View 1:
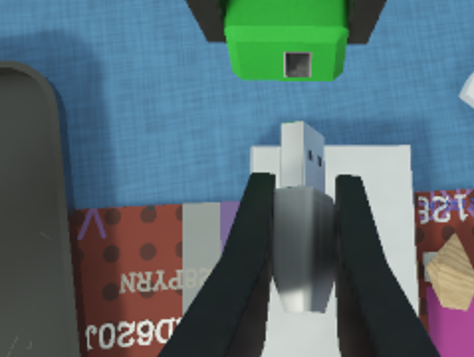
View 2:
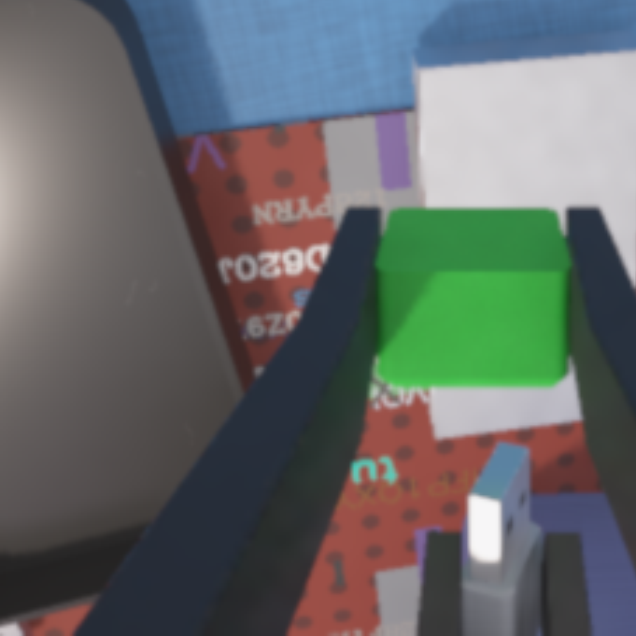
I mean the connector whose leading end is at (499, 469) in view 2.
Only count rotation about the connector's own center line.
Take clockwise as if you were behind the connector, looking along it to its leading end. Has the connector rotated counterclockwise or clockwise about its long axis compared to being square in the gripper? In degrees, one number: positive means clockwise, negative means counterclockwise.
-21

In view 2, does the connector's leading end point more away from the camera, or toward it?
toward

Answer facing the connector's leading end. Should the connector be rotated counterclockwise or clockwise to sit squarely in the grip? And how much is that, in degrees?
21° counterclockwise

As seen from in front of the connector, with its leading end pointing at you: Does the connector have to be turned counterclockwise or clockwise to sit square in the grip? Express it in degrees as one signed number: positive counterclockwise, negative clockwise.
21

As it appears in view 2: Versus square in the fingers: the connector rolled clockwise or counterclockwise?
clockwise
